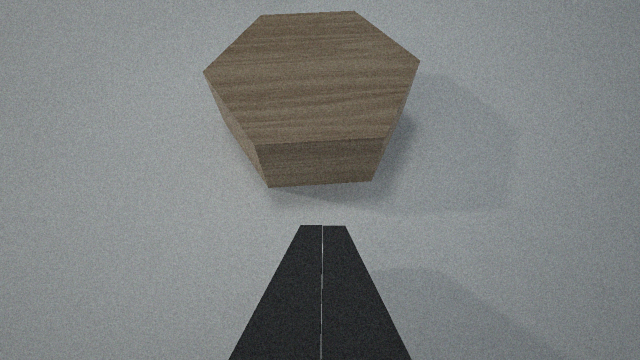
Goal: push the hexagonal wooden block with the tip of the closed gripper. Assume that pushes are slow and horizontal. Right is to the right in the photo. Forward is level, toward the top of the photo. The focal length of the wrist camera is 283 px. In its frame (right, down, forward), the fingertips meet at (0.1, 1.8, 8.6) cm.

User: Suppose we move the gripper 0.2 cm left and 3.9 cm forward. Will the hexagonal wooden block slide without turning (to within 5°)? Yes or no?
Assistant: Yes
